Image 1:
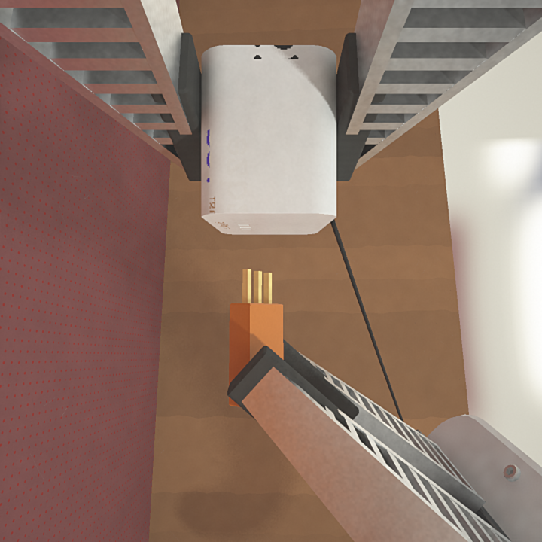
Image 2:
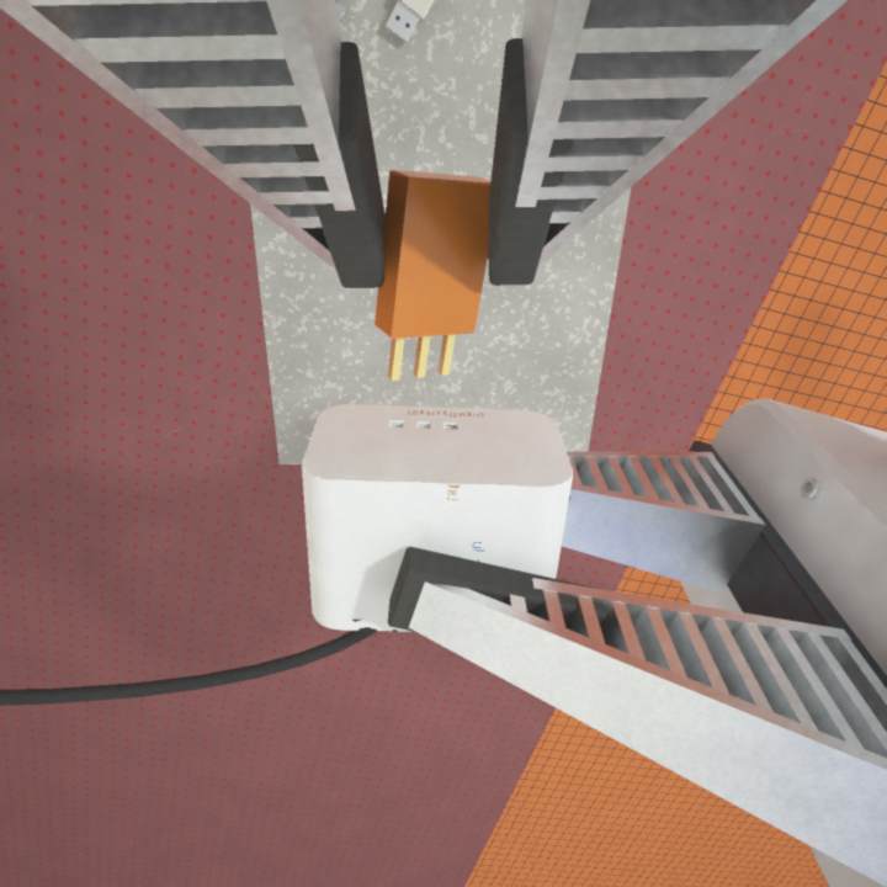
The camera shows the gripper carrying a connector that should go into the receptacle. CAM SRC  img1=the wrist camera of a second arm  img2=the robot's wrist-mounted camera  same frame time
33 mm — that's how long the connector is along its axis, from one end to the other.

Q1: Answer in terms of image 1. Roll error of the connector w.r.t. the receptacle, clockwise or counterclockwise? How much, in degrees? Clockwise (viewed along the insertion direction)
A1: counterclockwise, 31°
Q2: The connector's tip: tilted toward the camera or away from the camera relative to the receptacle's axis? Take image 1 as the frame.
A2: away
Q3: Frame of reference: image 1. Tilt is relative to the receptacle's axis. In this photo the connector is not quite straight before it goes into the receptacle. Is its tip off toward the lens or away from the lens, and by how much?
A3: Away from the lens, 6°
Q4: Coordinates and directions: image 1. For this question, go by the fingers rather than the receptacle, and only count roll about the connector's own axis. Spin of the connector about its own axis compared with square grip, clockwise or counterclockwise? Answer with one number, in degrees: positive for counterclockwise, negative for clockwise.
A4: +31
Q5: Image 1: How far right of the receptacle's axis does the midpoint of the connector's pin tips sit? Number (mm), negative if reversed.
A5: +3
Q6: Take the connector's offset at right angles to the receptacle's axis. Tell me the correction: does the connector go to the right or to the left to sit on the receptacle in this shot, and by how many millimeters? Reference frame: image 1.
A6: To the left, 3 millimeters
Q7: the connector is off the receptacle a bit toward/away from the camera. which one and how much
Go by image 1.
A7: away, 1 mm
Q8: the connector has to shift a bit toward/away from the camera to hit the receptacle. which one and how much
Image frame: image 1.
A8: toward, 1 mm
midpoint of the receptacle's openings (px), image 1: (245, 227)
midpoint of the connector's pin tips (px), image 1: (257, 271)
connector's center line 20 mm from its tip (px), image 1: (257, 348)
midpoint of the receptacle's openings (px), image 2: (423, 424)
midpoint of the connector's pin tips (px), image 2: (418, 375)
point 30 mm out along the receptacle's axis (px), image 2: (429, 264)
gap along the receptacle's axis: 11 mm
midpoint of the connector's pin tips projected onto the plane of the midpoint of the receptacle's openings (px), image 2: (417, 432)
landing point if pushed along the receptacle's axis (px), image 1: (257, 228)
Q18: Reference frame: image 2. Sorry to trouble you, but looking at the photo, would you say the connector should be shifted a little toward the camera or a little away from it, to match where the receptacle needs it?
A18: away
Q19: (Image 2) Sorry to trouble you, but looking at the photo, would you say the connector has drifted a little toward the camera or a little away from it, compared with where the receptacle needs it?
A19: toward
